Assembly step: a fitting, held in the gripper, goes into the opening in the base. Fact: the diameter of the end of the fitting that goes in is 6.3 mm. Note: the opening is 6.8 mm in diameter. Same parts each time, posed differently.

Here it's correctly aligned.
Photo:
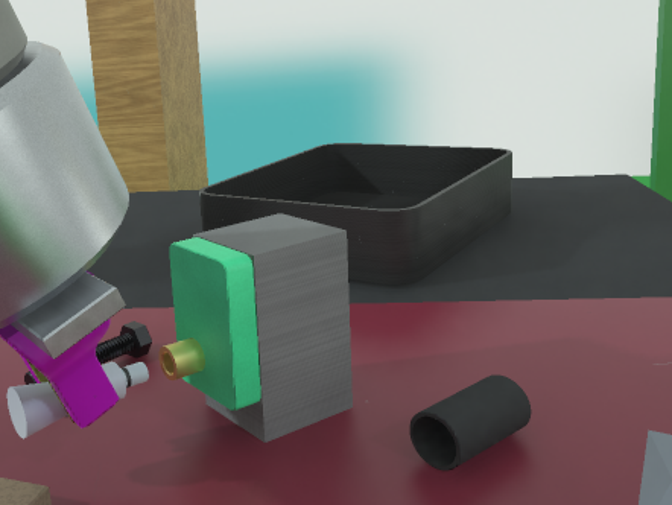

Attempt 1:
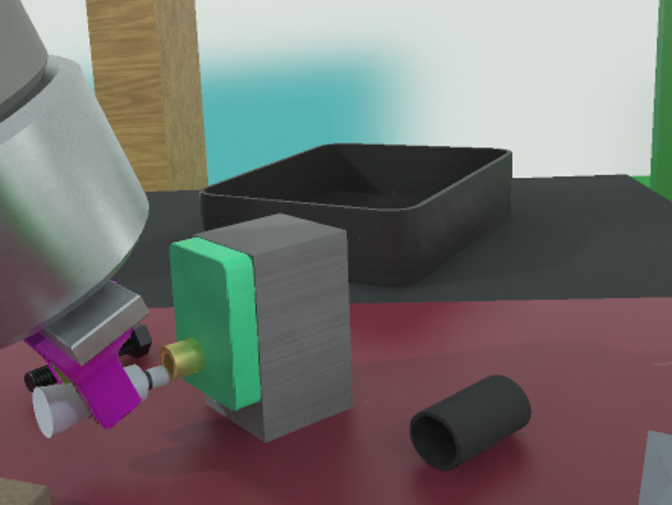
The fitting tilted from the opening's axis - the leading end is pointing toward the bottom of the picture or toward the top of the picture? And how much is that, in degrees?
1° down
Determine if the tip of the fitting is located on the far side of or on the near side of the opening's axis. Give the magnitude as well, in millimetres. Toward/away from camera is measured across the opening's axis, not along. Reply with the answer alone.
4 mm to the far side
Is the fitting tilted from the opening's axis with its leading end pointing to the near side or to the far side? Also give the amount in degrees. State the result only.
1° to the far side
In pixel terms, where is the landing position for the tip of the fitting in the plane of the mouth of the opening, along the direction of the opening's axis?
x=164, y=374
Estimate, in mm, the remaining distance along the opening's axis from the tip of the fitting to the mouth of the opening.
0 mm

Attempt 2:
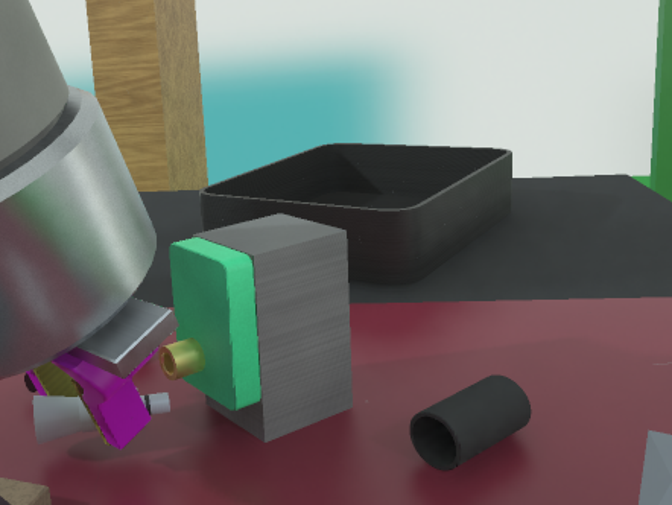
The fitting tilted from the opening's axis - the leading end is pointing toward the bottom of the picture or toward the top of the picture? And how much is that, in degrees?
11° down
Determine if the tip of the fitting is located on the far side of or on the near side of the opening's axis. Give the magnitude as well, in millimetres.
5 mm to the far side
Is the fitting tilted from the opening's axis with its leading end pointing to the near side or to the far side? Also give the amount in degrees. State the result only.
22° to the near side
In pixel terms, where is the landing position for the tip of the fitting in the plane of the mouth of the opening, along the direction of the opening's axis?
x=172, y=400
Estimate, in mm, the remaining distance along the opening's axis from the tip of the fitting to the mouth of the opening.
1 mm

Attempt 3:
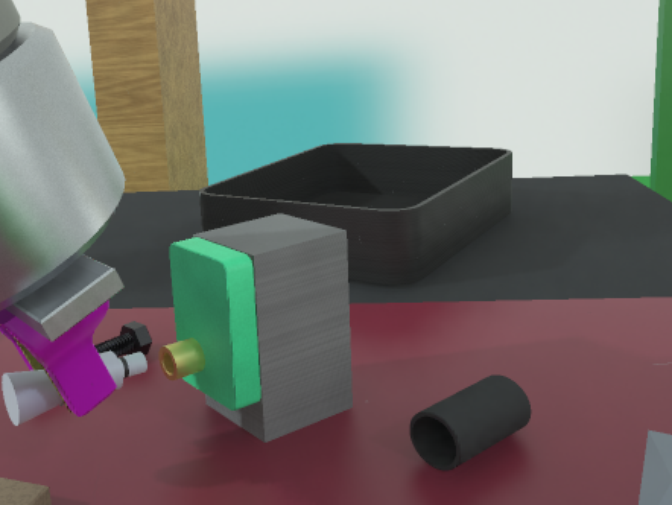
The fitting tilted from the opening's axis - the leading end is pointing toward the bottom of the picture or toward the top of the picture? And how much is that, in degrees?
2° down
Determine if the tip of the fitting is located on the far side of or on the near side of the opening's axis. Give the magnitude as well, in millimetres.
5 mm to the near side
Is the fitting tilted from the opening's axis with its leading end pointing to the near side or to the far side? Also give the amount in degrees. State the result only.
2° to the near side
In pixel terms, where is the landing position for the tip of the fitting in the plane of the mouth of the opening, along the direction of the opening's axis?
x=172, y=352
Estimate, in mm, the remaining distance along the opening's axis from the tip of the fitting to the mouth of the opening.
11 mm

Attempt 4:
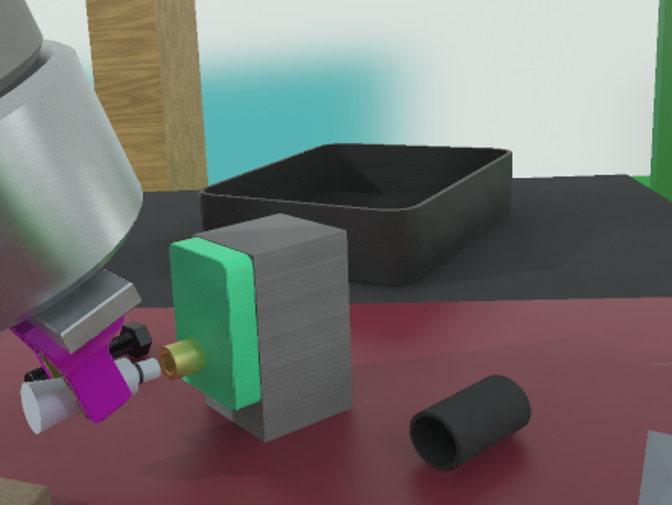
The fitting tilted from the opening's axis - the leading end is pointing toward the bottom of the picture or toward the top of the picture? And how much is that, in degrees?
0°
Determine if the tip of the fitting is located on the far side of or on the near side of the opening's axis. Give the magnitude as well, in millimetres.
0 mm
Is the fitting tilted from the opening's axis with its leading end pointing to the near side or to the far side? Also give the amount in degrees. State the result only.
0°
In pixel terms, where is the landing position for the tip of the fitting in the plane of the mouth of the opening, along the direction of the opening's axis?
x=167, y=363
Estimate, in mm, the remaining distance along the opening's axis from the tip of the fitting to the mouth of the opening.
4 mm

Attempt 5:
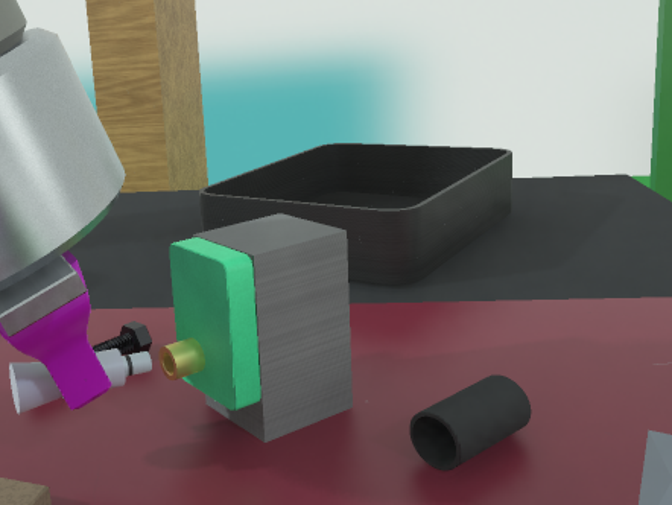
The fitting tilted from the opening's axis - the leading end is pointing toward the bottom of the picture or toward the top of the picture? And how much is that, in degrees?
6° down
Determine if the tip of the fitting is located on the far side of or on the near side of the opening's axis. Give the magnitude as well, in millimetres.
1 mm to the near side
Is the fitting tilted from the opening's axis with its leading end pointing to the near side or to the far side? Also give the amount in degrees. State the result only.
9° to the near side
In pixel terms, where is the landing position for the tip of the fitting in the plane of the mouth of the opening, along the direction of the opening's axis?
x=167, y=355
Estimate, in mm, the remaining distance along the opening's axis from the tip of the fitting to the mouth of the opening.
7 mm
